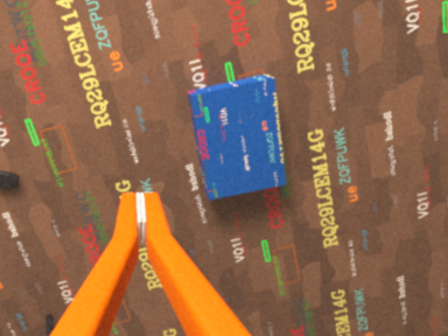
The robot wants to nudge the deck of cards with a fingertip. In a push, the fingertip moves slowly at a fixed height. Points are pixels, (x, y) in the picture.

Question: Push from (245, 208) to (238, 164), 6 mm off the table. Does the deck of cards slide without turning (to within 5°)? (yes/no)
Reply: yes
